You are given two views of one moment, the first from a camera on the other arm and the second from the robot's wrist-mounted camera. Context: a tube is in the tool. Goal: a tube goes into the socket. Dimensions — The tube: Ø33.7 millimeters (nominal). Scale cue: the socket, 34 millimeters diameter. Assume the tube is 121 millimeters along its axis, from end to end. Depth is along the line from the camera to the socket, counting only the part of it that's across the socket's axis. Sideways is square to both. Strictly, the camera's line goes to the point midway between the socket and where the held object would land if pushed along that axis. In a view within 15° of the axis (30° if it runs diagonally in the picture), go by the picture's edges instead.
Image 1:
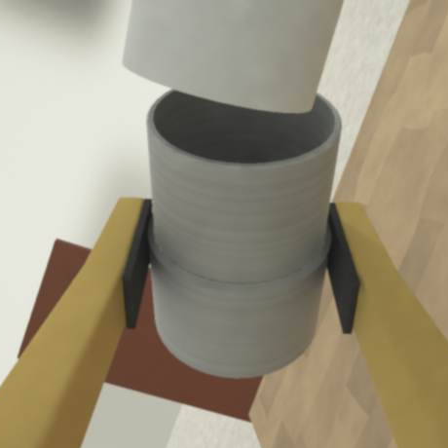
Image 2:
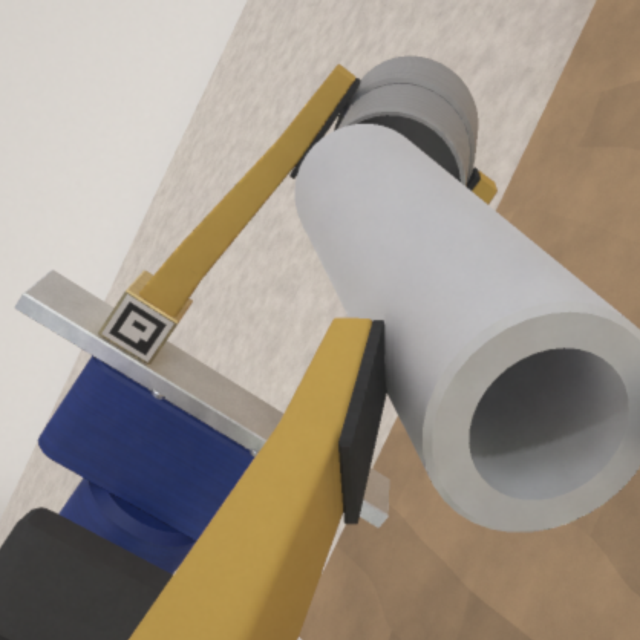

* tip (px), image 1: (218, 83)
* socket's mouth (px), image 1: (243, 114)
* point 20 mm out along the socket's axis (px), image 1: (248, 5)
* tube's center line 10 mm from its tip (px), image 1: (231, 24)
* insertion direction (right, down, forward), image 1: [-0.01, 0.77, 0.63]
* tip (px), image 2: (364, 194)
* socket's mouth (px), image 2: (392, 183)
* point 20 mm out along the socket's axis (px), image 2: (383, 211)
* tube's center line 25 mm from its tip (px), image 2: (386, 222)
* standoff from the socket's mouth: 8 mm
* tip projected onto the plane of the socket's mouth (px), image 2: (368, 183)
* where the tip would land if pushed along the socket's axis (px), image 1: (217, 124)

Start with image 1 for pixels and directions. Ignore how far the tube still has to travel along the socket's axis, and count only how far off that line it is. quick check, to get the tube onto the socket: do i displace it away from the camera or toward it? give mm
away from the camera, 4 mm

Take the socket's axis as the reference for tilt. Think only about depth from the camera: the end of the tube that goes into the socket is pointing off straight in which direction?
Toward the camera

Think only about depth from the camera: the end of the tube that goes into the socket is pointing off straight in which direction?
Toward the camera
